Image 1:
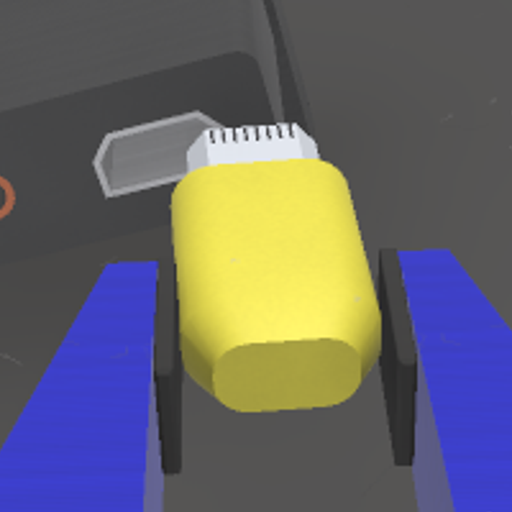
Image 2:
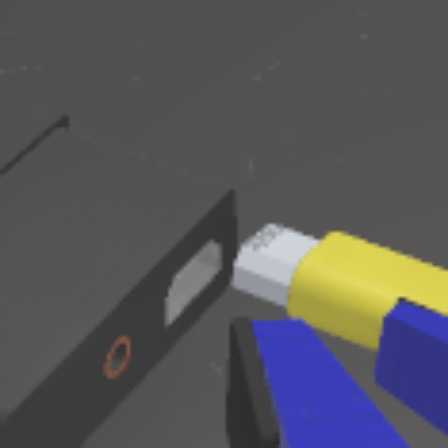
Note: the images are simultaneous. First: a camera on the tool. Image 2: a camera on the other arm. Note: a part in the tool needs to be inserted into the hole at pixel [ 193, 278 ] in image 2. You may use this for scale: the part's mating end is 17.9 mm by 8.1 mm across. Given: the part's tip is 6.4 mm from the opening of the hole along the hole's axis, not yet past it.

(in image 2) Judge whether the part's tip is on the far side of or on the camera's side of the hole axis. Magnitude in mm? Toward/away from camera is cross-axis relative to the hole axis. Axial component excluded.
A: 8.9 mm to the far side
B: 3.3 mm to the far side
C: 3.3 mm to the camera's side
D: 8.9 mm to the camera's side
A
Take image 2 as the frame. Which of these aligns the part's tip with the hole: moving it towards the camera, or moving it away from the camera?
towards
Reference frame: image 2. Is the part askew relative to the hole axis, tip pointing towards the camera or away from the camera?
towards
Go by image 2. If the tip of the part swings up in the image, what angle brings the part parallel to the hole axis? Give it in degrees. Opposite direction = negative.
1
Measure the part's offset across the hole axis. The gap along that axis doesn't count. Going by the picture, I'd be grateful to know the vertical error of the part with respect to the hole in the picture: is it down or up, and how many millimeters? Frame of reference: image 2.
Up, 9.6 mm
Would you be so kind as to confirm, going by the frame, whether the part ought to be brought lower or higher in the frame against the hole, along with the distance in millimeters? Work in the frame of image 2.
Lower, 9.6 mm
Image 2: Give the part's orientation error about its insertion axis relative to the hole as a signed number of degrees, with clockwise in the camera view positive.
13°
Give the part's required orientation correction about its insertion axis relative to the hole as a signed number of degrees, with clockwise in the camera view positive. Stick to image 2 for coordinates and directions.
-13°
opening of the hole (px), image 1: (162, 152)
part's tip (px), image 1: (251, 151)
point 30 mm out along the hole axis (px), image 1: (161, 273)
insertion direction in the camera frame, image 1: [-0.01, -0.57, 0.82]
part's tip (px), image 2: (253, 251)
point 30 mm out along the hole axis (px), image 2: (322, 330)
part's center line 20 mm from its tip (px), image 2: (340, 283)
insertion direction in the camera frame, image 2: [-0.77, -0.35, 0.54]
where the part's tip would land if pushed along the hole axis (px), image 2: (227, 241)
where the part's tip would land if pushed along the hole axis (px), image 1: (249, 128)
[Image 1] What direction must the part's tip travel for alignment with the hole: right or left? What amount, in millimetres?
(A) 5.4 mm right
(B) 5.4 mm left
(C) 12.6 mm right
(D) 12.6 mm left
D
